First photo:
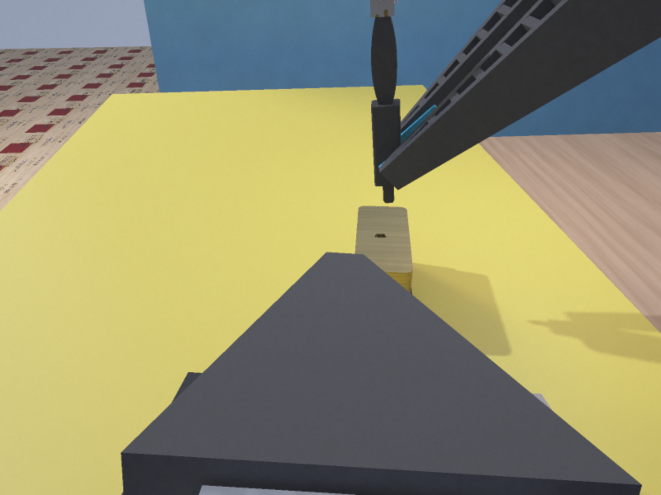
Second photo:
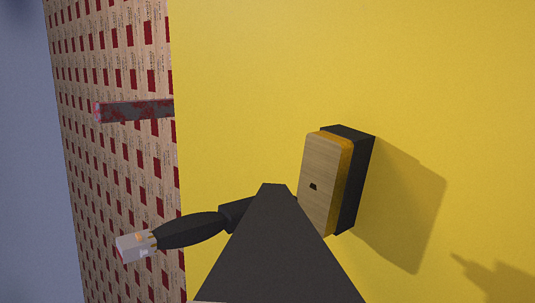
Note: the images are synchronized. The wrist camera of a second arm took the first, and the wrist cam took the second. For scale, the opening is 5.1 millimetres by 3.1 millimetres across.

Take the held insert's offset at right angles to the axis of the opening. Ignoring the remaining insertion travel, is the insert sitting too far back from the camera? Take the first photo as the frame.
No.
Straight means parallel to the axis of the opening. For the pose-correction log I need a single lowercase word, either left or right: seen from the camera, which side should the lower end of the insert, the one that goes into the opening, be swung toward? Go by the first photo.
left
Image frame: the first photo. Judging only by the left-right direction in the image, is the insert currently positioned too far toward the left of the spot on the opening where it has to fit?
No
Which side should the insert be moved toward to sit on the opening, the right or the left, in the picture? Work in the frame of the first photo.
left
